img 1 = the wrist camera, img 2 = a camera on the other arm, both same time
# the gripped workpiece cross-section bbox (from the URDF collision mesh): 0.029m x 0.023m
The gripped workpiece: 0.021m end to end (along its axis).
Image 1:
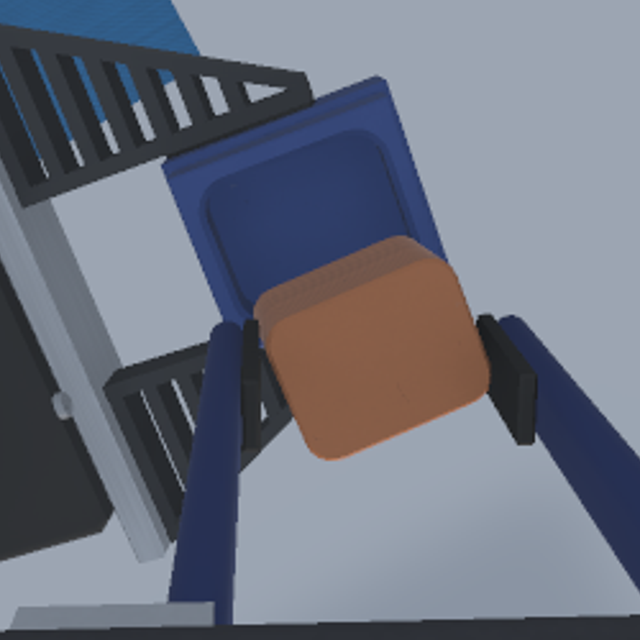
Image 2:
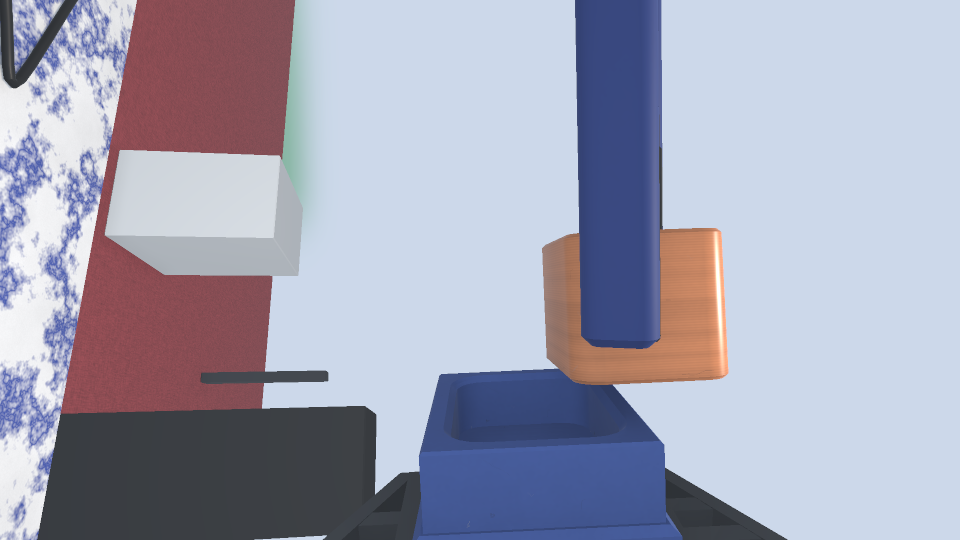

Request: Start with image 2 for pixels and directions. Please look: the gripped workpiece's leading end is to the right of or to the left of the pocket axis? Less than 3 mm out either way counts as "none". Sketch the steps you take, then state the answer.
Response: Leading end at (626, 366), pocket at (527, 400)
Gap along the axis ≈ 4.4 mm
Pushed straight in, it lands at (626, 392)
Its miss has a component of 99.4 px to the right
Scale that way ≈ 6.23 px/mm
Offset = 99.4 / 6.23 = 16.0 mm
So: right
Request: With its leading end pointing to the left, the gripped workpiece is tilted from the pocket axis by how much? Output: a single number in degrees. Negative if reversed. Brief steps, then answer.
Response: Leading end at (626, 366)
10 mm back along its center line: (623, 305)
If it were straight, that would be at (624, 306)
The difference has a component of 0.7 px to the left
At about 6.31 px/mm, that's 0.7 / 6.31 = 0.1 mm
Its back end leans asin(0.1 / 10) = 1° that way, so its leading end points to the right
So: -1
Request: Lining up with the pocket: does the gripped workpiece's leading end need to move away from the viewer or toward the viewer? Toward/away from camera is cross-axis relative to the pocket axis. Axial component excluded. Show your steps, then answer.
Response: Leading end at (626, 366), pocket at (527, 400)
Gap along the axis ≈ 4.4 mm
Pushed straight in, it lands at (626, 392)
Its miss has a component of 8.4 px away from the viewer
Scale that way ≈ 1.95 px/mm
Offset = 8.4 / 1.95 = 4.3 mm
So: toward
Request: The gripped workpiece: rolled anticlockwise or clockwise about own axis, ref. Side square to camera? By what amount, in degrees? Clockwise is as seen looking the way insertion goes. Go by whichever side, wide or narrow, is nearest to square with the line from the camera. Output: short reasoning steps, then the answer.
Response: Across its leading end, its midline runs from (560, 369) to (691, 363)
Square to the camera, that would run from (559, 366) to (697, 366)
So it's rolled about 17° anticlockwise
So: 17° anticlockwise
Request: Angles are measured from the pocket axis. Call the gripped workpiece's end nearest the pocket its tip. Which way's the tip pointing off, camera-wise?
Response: Toward the camera.
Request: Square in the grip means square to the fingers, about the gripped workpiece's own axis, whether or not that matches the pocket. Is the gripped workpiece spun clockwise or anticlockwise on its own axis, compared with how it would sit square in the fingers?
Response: anticlockwise
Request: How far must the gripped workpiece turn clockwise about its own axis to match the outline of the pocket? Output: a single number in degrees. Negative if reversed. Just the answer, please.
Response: 2
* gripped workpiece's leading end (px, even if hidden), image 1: (355, 327)
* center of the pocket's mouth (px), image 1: (310, 230)
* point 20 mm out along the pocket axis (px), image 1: (315, 256)
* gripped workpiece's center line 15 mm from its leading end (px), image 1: (373, 351)
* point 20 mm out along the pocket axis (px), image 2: (522, 277)
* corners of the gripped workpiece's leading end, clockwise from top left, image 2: (546, 357), (660, 352), (734, 378), (578, 386)
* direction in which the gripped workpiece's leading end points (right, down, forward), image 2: [0.04, 1.00, -0.02]
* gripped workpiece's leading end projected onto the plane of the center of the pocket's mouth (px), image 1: (353, 320)
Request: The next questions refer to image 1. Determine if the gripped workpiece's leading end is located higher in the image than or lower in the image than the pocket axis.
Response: lower
